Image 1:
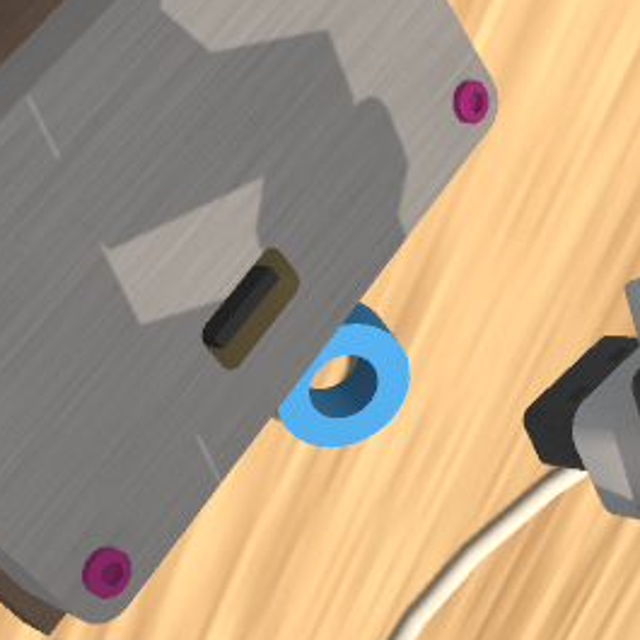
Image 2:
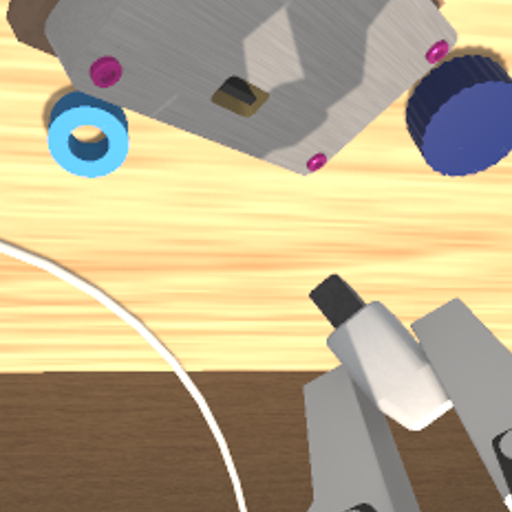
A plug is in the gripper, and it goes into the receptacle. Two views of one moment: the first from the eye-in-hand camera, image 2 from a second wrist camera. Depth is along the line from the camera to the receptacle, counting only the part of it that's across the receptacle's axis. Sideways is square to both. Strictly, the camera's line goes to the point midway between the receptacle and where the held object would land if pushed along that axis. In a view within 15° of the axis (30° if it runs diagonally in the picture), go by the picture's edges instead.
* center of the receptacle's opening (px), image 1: (252, 308)
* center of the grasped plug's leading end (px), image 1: (576, 398)
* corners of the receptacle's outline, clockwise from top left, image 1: (272, 241), (304, 283), (231, 376), (196, 335)
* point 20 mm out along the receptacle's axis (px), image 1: (369, 329)
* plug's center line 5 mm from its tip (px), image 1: (616, 403)
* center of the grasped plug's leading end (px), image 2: (330, 290)
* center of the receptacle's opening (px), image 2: (241, 97)
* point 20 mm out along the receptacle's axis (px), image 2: (289, 171)
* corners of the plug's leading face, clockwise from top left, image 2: (306, 294), (334, 271), (353, 287), (327, 308)
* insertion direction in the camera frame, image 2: [-0.45, -0.84, 0.32]
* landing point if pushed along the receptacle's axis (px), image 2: (222, 118)
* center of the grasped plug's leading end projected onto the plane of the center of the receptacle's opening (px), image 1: (279, 340)
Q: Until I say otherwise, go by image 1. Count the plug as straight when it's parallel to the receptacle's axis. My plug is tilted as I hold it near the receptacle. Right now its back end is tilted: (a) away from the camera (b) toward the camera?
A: b
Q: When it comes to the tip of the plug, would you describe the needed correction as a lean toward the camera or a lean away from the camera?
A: Toward
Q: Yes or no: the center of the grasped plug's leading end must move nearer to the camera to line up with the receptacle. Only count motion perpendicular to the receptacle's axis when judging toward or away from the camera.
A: yes
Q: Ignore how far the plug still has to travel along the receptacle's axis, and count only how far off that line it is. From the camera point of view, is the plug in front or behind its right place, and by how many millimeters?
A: Behind, 5 mm
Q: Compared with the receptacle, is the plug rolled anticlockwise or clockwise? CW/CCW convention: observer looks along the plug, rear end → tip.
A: clockwise
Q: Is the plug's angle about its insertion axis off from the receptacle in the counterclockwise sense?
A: No.
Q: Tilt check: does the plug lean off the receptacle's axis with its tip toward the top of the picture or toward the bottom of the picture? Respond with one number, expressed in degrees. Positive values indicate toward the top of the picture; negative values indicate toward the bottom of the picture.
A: -4
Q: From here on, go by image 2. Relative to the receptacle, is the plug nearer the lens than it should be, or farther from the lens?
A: Farther
